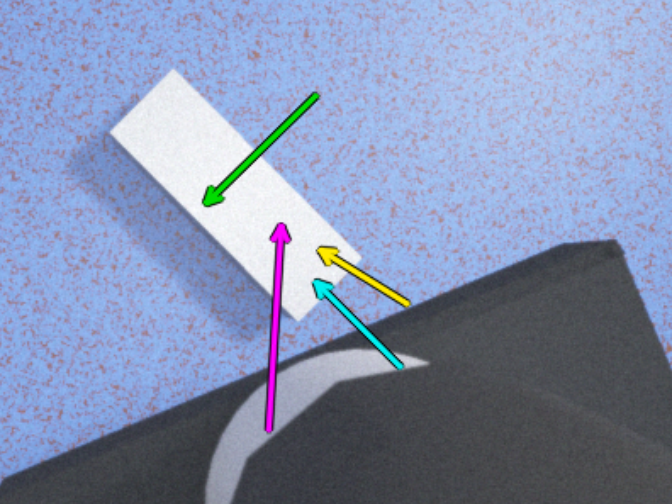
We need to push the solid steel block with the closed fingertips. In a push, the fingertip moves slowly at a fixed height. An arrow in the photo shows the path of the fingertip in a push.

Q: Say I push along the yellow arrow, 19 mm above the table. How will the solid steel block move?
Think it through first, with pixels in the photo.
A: The push goes from (407, 303) to (320, 250).
In the photo, it goes mostly left.
The center of mass is at (231, 198).
The push's line passes through the center of mass.
Pushing left, through the center of mass, slides it with almost no turn.
Answer: It slides along with almost no turn.
